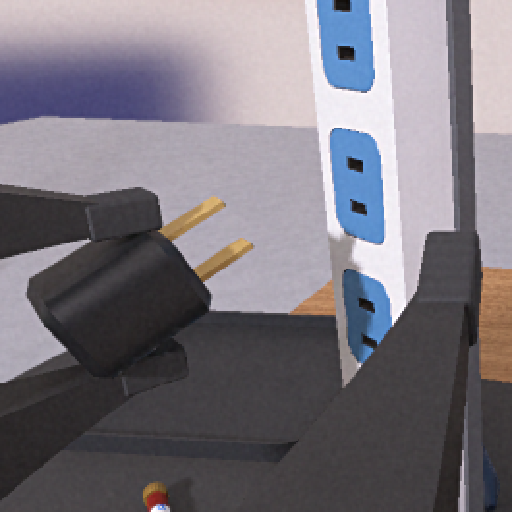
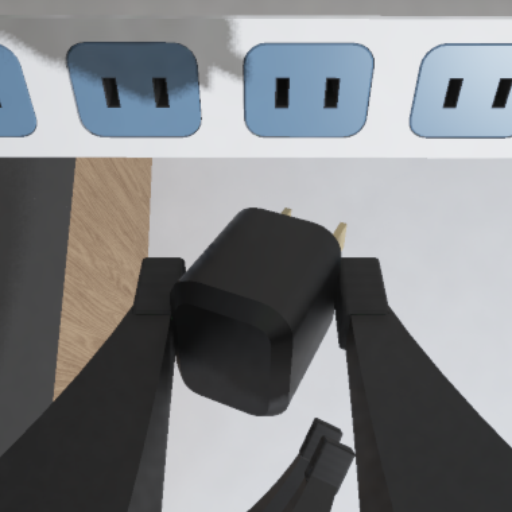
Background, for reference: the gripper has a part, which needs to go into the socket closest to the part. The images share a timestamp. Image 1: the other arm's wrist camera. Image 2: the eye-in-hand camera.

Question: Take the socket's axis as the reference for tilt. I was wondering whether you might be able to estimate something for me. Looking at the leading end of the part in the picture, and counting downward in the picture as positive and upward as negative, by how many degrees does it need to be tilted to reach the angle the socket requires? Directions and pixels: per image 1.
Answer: +22.0°
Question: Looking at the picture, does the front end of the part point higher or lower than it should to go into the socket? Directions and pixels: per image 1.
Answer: higher
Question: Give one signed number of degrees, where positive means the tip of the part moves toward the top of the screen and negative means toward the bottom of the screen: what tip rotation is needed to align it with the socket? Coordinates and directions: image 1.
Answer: -22.0
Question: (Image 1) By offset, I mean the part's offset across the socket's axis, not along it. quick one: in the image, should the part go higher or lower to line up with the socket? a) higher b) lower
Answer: a
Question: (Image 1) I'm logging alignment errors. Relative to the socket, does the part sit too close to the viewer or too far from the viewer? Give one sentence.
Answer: It sits too close to the viewer.
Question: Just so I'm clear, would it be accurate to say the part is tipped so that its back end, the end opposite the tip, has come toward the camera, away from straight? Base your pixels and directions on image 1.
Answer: No
